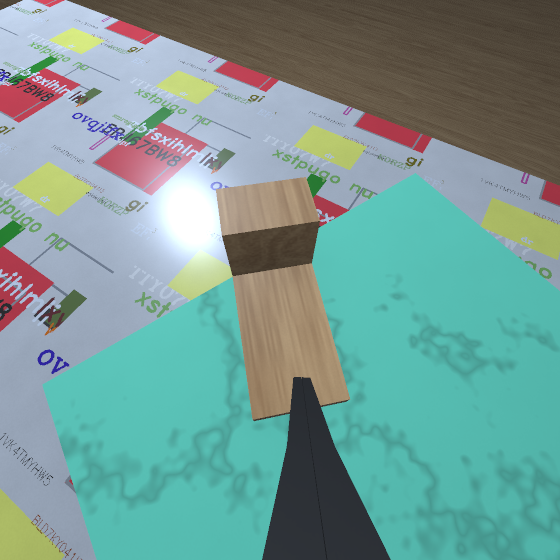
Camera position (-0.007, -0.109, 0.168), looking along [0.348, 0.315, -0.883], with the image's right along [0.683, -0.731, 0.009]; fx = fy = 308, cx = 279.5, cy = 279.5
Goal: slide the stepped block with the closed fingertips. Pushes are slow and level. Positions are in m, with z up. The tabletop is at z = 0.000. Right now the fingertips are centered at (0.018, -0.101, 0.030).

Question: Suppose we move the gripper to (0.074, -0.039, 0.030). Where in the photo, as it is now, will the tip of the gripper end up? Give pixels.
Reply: (284, 227)

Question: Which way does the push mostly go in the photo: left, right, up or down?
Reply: up

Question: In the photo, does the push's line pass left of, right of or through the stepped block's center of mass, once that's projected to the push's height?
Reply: Right of it

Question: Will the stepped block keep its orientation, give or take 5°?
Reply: No
